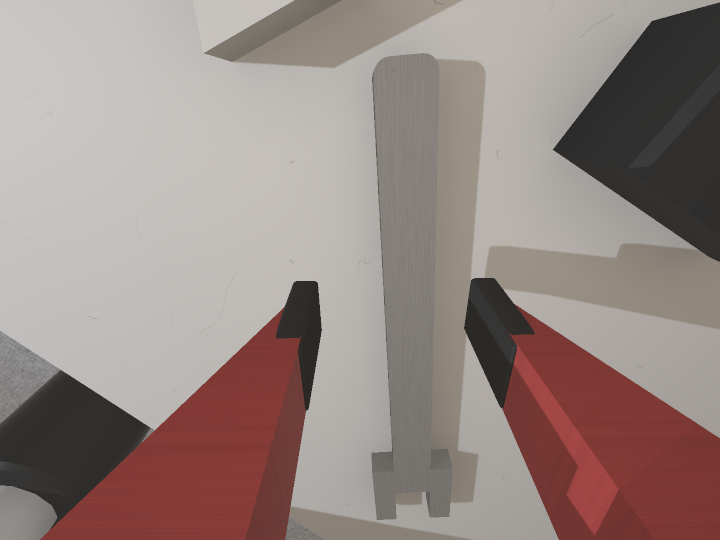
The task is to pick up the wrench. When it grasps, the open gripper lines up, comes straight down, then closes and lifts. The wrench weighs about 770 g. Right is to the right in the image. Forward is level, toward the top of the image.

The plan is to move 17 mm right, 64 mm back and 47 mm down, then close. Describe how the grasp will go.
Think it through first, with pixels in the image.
Open fingertips: [366, 359] and [457, 358]
Their height above the table: 6 mm
Way in: clear.
The fingers overlap it by 7 mm from their tips.
Width at the pads: 23 mm
Once gripped, the pads press on it head-on.
Weight: about 770 g
Center of mass: [409, 375], 12 mm horizontally from the middle of where it's gripped
The pads can hold that.
Answer: It's held firmly, and lifts cleanly.

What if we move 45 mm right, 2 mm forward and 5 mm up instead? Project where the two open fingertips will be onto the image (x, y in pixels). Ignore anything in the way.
[457, 310] and [612, 308]

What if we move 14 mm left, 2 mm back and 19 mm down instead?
[290, 284] and [417, 282]

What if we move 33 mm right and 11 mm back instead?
[417, 333] and [559, 331]

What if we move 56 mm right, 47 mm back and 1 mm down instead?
[466, 406] and [590, 404]

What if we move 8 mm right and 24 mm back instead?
[345, 361] and [479, 360]

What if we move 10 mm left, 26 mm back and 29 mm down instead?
[308, 321] and [419, 319]

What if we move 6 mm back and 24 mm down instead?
[327, 288] and [448, 286]
